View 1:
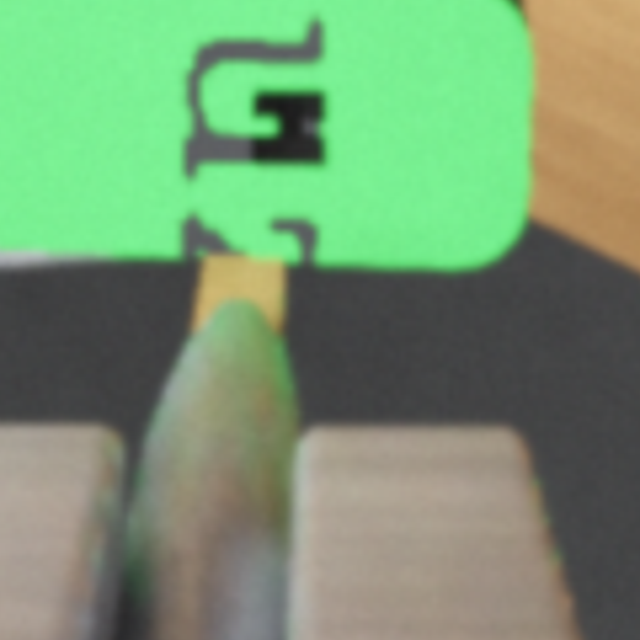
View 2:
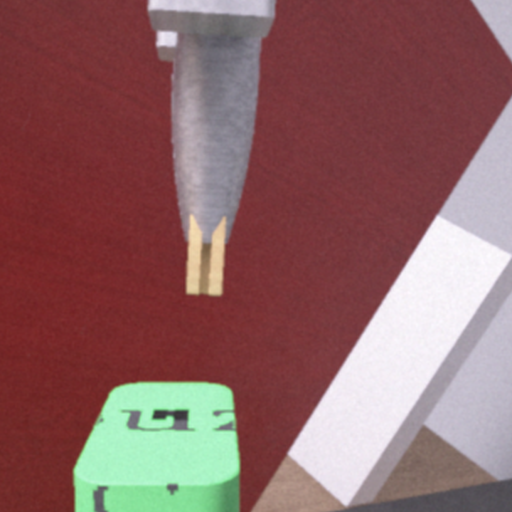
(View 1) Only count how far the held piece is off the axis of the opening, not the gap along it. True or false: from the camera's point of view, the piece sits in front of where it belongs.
False

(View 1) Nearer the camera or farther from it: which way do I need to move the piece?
Nearer the camera.

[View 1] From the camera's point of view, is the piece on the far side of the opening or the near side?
The far side

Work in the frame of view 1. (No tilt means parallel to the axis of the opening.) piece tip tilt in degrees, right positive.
-3

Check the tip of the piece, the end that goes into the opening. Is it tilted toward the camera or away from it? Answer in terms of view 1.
Toward the camera

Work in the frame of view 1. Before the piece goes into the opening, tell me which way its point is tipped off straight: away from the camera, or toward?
Toward
